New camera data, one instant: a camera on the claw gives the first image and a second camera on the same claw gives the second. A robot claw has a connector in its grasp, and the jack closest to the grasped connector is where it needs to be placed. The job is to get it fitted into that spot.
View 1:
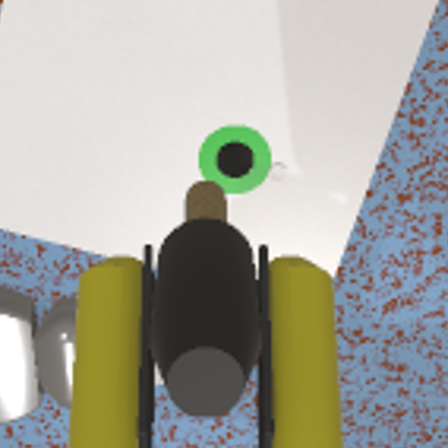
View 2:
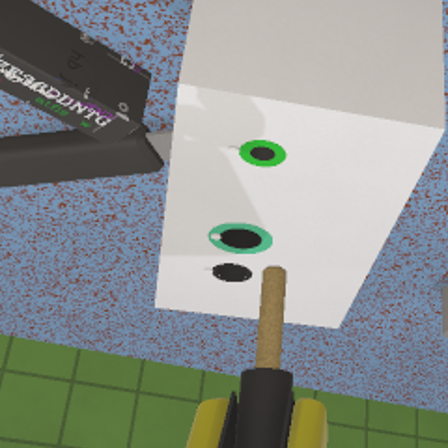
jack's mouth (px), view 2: (262, 153)

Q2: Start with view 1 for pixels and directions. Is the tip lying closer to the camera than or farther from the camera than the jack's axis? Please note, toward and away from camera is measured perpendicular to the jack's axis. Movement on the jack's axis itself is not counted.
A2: closer

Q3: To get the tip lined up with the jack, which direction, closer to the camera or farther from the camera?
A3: farther
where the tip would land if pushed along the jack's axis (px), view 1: (205, 123)
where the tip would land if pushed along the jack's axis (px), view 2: (284, 167)
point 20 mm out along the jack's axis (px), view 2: (251, 253)
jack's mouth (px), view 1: (235, 159)
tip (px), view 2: (274, 268)
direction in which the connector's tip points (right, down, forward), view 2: [0.00, -0.89, 0.45]
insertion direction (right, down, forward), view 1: [0.00, -0.50, 0.86]

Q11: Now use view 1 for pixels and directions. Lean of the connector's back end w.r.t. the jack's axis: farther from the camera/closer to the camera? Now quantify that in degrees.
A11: closer, 6°

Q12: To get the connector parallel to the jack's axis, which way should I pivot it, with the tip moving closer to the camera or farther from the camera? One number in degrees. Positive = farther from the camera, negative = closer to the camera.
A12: -6
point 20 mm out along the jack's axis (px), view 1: (239, 236)
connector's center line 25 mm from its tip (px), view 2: (263, 419)
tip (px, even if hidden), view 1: (205, 198)
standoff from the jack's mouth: 20 mm
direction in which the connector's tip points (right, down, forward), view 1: [0.00, -0.41, 0.91]
